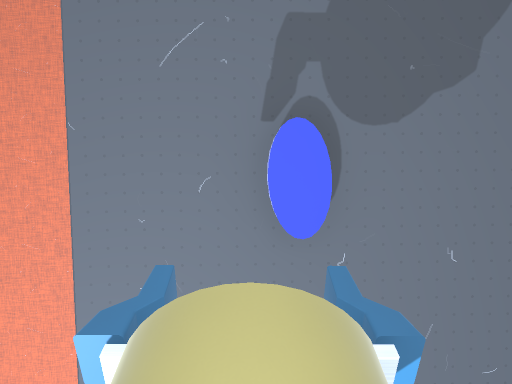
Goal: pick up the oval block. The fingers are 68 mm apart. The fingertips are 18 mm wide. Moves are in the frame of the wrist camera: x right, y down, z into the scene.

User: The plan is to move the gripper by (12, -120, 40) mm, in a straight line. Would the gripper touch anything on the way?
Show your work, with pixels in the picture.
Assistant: Path of the gripper's tip: (250, 281) to (273, 52)
Height above the table: 80 mm to 33 mm
Nothing is in the way.
Answer: No.

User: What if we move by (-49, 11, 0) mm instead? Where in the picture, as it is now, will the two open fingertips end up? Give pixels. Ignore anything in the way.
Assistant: (67, 306) and (217, 307)

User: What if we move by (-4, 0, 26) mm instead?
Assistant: (179, 269) and (308, 269)
